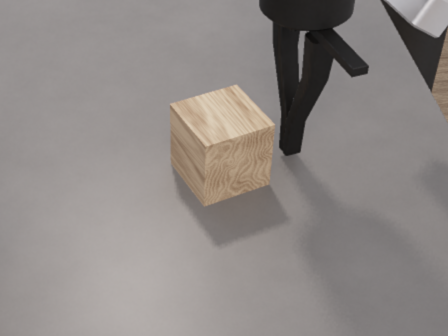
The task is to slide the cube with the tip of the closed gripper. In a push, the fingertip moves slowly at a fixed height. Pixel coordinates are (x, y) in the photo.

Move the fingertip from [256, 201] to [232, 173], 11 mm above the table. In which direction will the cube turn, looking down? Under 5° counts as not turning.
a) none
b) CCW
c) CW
a
